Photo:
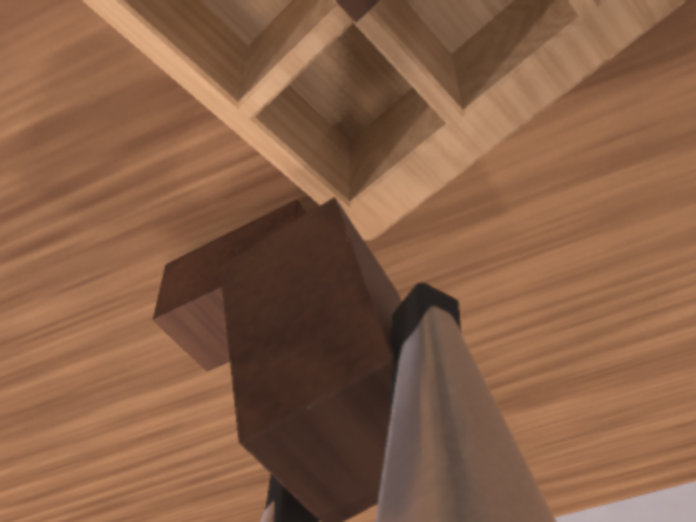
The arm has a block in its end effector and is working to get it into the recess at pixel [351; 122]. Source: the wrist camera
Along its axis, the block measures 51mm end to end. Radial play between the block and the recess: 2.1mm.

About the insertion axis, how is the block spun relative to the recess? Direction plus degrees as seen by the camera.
CW 15°
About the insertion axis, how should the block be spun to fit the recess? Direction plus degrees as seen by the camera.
CCW 15°
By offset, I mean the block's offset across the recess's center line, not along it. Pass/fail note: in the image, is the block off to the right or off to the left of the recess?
Off to the left
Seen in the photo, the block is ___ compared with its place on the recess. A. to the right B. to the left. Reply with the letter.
B
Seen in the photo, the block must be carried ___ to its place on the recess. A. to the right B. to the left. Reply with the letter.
A
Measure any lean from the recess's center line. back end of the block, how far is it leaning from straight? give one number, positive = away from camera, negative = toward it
-8°
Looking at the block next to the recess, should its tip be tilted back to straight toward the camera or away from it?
Its tip should be tilted back toward the camera.
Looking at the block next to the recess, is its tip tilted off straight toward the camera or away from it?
Its tip is tilted off away from the camera.
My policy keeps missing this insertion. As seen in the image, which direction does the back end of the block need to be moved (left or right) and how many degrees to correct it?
Left, 10 degrees
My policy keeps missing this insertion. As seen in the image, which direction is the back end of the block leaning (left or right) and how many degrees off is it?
Right, 10 degrees
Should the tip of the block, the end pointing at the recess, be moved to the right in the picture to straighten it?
Yes
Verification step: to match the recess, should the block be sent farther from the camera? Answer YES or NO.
NO
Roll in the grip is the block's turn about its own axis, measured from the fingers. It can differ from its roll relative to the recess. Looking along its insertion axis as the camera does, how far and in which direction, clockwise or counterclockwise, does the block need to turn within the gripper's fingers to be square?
It needs to turn 31° counterclockwise in the fingers.
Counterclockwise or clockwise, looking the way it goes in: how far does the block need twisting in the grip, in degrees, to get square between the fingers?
counterclockwise, 31 degrees
